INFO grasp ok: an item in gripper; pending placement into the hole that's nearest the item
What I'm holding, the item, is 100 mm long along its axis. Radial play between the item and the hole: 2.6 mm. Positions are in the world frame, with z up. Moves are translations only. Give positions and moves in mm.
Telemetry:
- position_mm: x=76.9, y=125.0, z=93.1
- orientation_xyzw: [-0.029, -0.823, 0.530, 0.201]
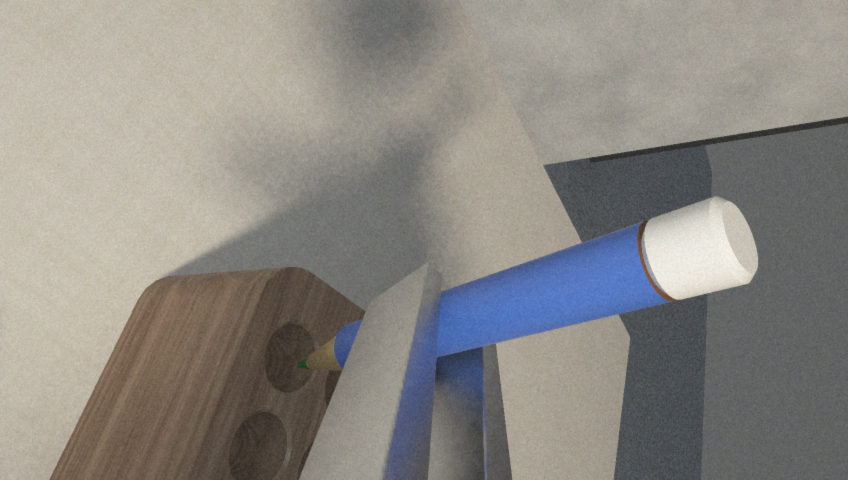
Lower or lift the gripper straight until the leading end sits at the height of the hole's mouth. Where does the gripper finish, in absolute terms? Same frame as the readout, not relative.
x=76.9, y=125.0, z=91.5

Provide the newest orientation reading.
[-0.029, -0.823, 0.530, 0.201]
